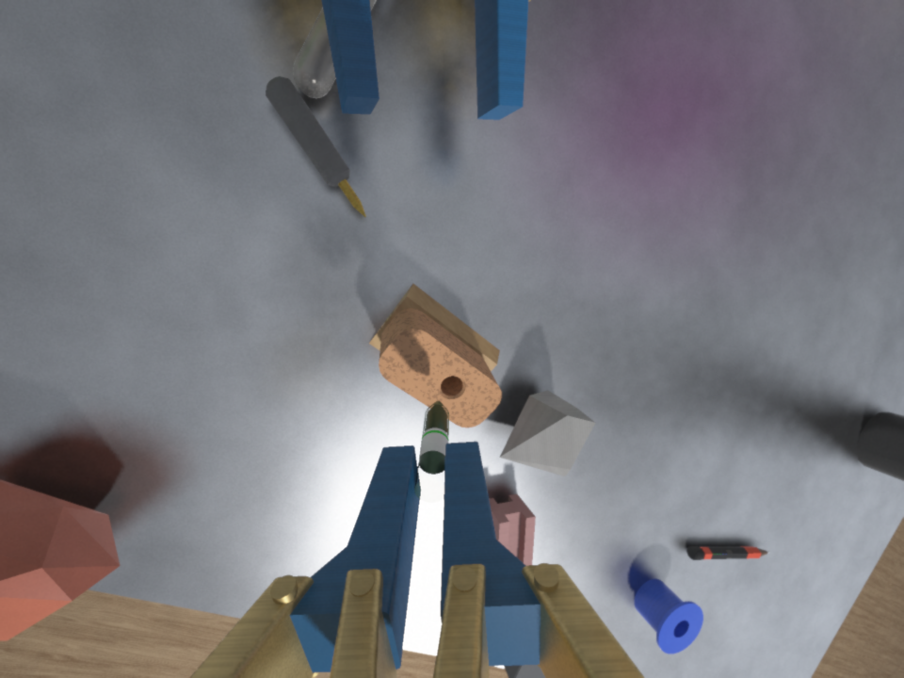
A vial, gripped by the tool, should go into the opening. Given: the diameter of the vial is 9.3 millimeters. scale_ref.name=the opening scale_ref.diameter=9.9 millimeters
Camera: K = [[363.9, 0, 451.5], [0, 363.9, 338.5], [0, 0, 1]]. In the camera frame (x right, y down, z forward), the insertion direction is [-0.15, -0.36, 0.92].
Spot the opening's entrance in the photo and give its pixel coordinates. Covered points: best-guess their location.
(452, 387)
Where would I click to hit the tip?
(438, 403)
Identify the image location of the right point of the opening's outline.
(463, 384)
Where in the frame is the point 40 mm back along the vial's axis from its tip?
(432, 475)
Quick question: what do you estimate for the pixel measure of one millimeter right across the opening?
2.3
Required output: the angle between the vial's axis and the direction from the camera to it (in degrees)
33°
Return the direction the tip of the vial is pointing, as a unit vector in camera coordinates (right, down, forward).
[0.01, -0.38, 0.92]
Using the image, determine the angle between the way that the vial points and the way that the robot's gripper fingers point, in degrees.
0°
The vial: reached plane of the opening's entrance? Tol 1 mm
no
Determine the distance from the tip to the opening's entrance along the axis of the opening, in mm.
10.9 mm
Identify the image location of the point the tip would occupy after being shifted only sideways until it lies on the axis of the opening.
(456, 400)
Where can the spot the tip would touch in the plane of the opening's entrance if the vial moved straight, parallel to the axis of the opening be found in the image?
(435, 389)
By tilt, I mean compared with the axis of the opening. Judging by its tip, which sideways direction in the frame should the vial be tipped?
Left
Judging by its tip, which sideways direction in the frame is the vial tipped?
Right
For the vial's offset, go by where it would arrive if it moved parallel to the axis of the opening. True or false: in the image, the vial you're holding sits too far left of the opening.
True
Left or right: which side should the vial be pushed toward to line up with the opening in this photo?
right
